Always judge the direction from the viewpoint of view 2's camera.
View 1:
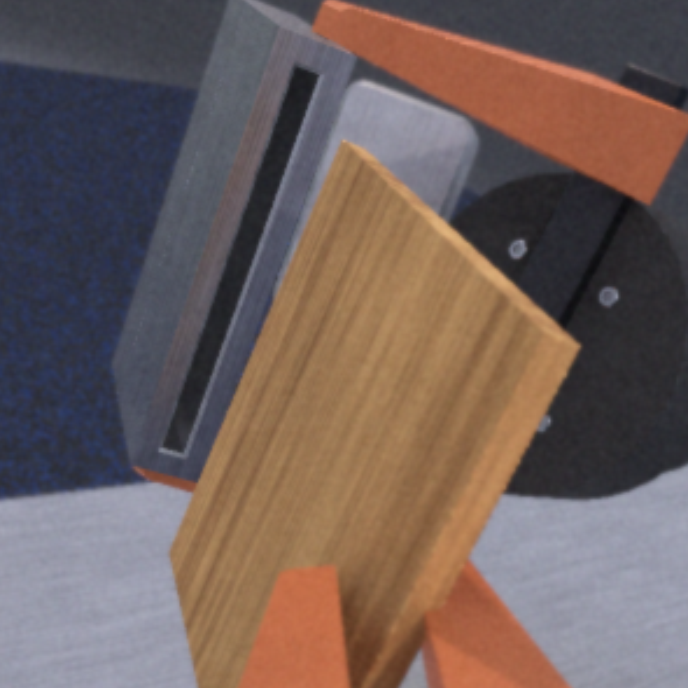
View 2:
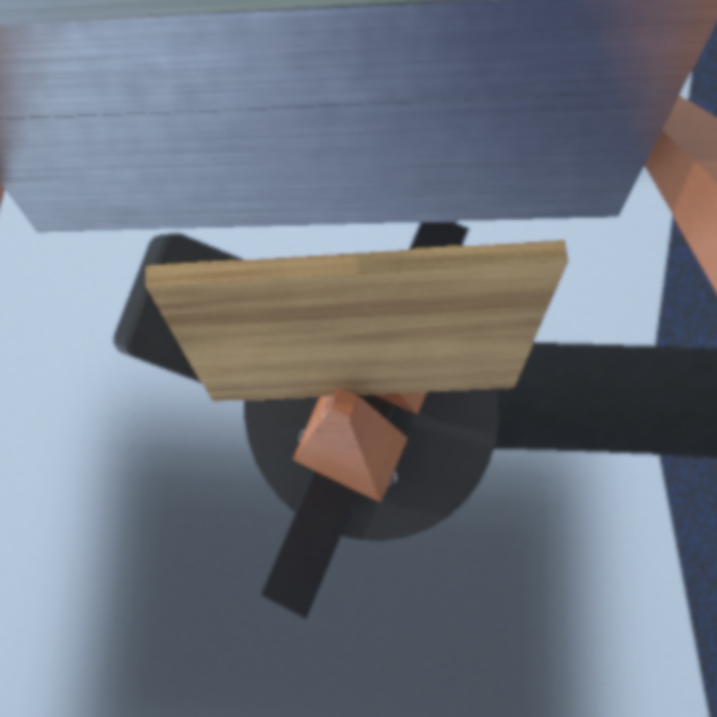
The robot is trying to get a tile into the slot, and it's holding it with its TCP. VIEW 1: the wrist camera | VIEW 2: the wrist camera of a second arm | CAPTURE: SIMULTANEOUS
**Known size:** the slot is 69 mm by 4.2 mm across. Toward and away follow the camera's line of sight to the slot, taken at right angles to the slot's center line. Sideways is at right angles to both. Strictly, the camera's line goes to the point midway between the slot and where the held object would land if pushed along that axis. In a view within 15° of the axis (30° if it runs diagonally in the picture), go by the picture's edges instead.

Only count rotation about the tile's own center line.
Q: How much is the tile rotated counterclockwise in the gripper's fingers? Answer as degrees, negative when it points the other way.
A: 28
